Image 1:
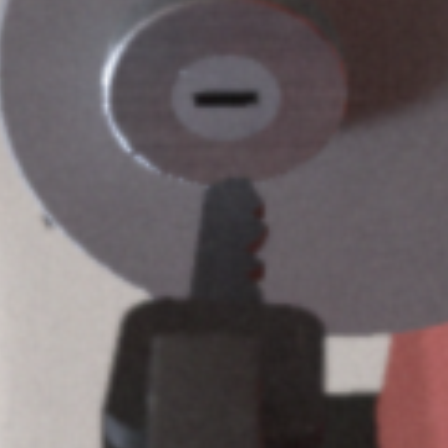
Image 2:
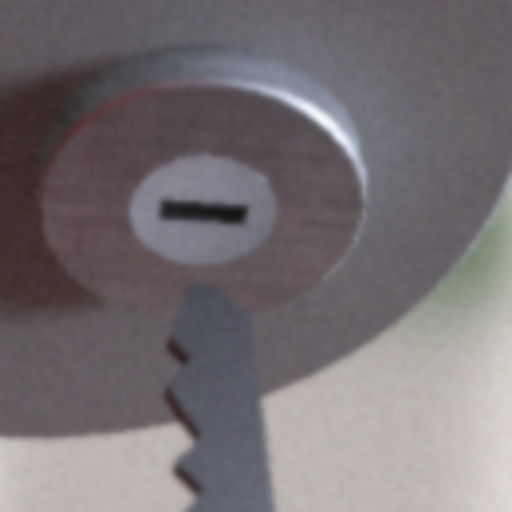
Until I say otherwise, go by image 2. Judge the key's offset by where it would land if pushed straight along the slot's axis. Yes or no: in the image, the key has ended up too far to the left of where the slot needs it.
Yes
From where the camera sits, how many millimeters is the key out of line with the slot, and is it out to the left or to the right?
0.8 mm, to the left
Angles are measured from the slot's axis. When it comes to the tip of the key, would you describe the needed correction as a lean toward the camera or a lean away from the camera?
Away
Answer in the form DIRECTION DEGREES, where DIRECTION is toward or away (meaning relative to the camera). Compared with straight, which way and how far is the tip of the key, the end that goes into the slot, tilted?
toward 10
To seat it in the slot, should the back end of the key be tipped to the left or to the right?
left
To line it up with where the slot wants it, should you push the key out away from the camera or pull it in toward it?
Push out
